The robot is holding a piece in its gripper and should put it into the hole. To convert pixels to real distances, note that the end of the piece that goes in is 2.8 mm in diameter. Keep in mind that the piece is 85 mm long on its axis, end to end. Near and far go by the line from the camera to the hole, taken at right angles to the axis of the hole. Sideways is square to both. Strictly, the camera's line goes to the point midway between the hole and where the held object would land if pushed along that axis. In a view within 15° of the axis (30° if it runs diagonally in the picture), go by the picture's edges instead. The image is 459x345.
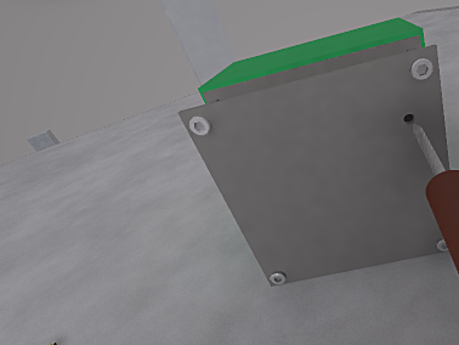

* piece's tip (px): [414, 124]
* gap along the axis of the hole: 5.4 mm
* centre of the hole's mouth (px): [409, 119]

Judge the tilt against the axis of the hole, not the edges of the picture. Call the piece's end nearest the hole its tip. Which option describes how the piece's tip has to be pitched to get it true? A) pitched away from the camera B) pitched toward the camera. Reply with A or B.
A

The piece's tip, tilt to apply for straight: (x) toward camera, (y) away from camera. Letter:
y
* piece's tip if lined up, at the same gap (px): [412, 125]
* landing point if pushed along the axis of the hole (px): [410, 117]
